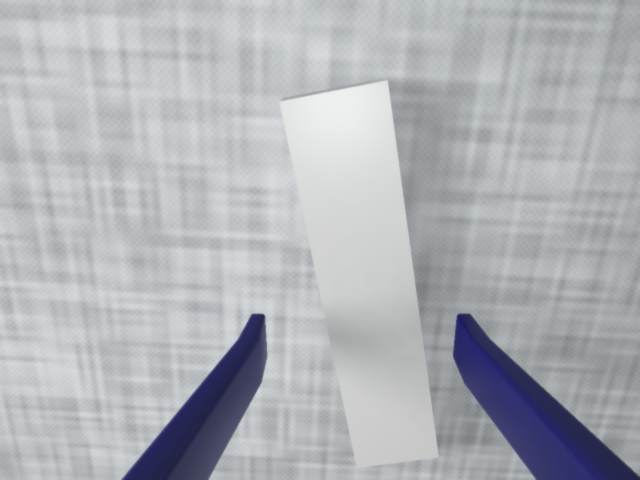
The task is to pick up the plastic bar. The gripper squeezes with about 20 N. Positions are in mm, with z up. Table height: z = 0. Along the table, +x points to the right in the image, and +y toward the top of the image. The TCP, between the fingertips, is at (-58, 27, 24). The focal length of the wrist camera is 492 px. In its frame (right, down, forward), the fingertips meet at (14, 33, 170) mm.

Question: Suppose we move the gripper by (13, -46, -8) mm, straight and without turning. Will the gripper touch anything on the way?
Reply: No

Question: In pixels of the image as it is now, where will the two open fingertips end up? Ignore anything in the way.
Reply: (307, 428) and (472, 429)

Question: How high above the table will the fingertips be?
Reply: 17 mm
